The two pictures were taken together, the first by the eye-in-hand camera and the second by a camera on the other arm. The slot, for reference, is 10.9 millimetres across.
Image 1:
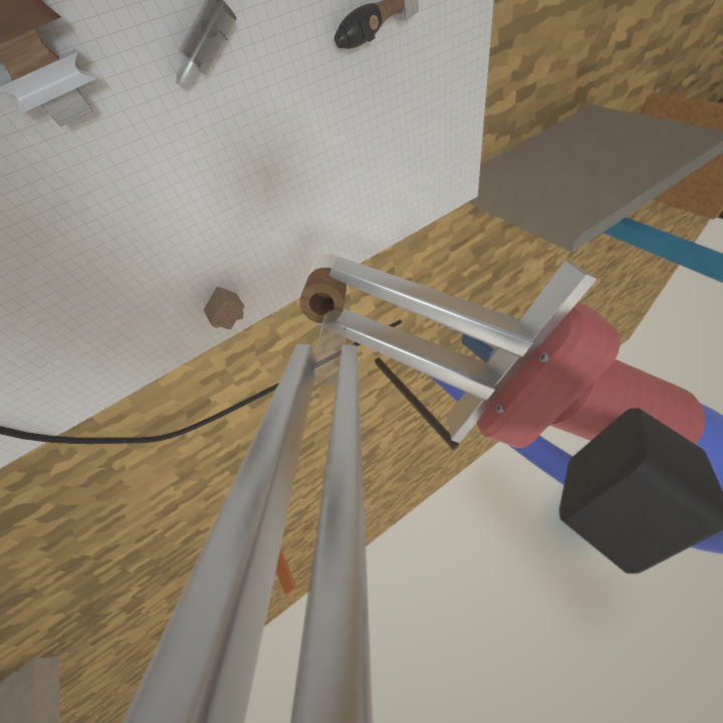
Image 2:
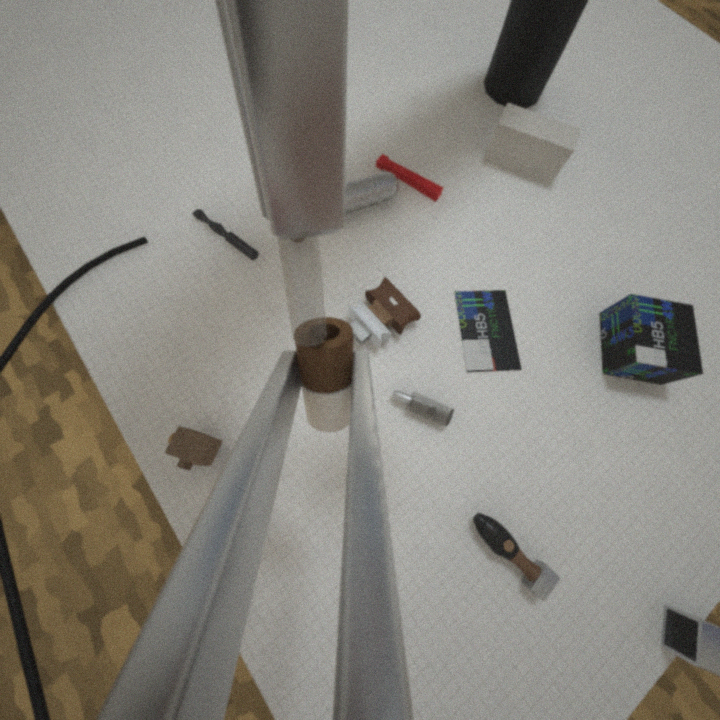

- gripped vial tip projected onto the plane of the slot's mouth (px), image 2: (310,345)
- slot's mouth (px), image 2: (323,331)
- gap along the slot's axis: 2.9 mm
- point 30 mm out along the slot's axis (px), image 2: (315,240)
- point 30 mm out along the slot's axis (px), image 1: (311,341)
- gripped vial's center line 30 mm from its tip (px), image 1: (329,358)
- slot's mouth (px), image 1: (321,304)
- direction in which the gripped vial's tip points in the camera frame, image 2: [0.00, 0.80, 0.61]
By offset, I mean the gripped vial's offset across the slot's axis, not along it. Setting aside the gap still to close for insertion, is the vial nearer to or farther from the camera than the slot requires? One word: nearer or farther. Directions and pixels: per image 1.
farther
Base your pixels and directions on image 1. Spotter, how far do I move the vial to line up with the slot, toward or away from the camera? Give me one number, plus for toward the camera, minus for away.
+4.2 mm
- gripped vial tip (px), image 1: (335,319)
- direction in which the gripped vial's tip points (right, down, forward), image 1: [0.00, -0.57, 0.82]
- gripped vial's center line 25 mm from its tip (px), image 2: (300,258)
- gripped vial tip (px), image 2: (309,337)
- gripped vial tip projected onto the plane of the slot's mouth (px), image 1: (336,316)
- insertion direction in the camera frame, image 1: [0.01, -0.57, 0.82]
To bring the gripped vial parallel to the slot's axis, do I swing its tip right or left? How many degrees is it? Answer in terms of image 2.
0 deg
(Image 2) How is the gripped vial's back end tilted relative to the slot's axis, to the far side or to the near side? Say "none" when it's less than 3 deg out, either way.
none
